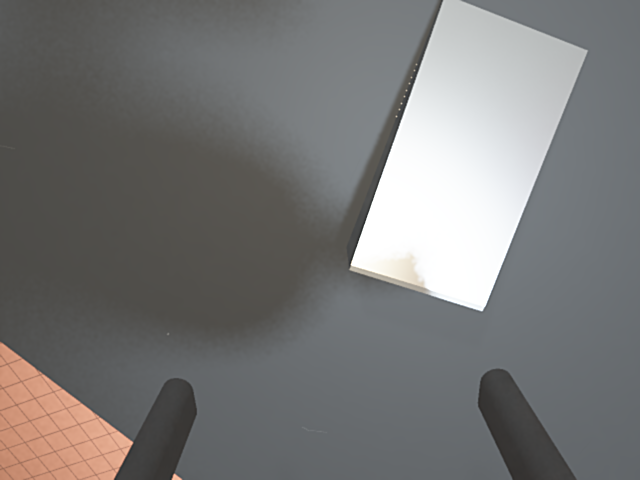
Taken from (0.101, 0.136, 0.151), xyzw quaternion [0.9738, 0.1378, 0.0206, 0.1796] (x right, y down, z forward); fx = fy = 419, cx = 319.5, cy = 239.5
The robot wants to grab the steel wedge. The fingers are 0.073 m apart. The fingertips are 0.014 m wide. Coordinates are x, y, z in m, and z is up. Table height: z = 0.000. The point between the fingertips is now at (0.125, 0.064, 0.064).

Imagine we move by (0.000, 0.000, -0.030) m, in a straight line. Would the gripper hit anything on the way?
No.

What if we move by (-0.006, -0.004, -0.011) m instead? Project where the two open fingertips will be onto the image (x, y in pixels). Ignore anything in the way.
(183, 375) and (438, 368)

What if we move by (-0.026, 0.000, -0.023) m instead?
(134, 324) and (371, 316)

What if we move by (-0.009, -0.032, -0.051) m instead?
(197, 363) and (379, 358)
